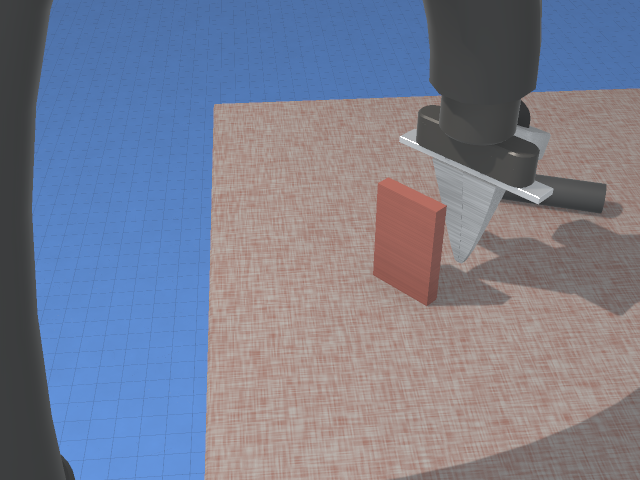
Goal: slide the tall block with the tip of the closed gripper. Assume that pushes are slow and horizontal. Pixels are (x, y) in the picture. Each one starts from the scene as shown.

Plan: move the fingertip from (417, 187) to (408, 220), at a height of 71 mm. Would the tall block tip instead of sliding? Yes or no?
Yes

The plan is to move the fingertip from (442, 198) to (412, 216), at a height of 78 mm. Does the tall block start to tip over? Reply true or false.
true
